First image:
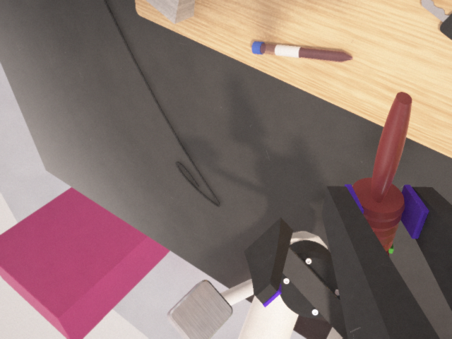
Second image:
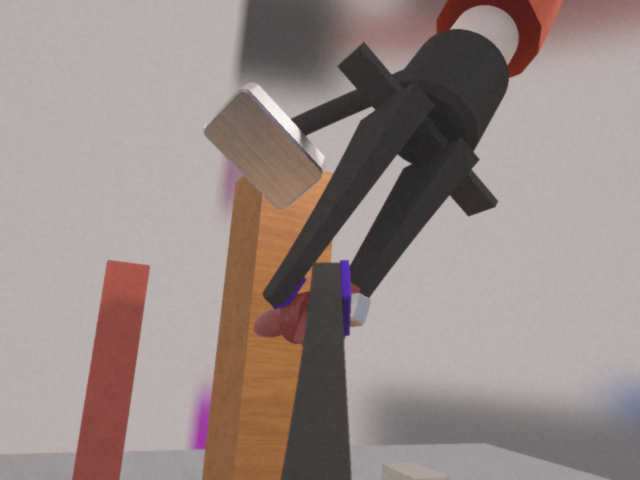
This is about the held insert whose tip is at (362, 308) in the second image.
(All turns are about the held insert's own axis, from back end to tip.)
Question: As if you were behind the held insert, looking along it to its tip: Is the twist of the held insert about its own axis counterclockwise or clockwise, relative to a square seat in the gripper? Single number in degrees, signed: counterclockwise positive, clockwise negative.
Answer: -16

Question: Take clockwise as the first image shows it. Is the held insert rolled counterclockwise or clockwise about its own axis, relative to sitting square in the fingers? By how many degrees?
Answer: clockwise, 16°

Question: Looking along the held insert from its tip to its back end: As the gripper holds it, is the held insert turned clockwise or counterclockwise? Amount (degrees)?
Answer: counterclockwise, 16°

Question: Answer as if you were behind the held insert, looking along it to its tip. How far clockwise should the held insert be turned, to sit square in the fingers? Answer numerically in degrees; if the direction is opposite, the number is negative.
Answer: -16
